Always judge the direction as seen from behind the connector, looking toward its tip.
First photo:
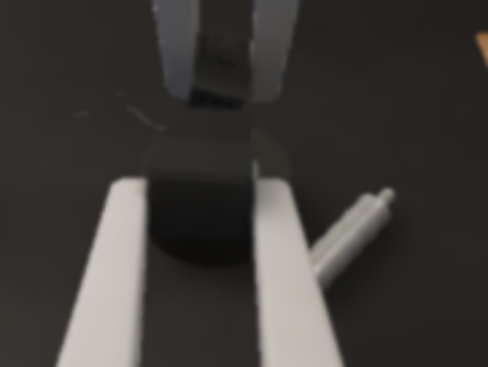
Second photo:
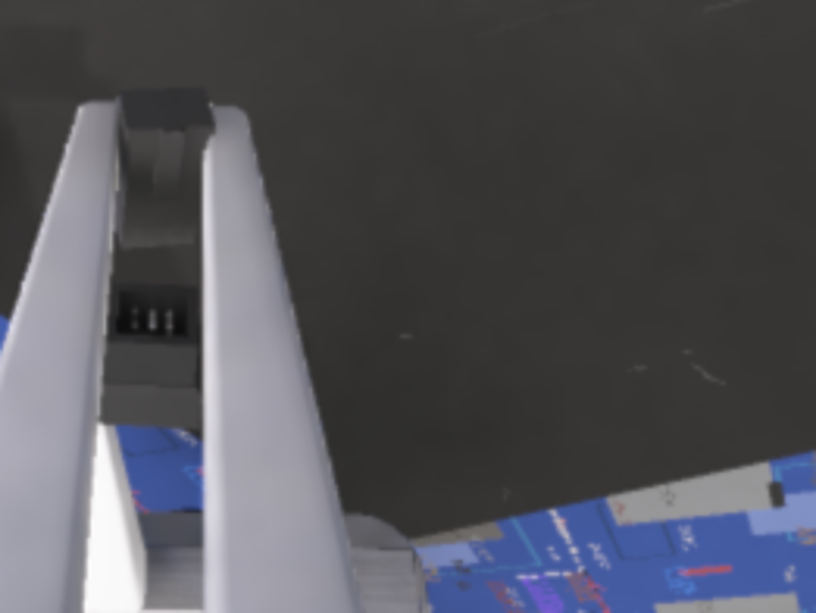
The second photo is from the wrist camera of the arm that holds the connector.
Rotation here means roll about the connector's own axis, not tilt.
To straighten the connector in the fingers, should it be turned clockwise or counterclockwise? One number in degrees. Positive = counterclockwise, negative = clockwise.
-11.0

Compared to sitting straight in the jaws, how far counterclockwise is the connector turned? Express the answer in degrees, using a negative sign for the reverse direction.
+11.0
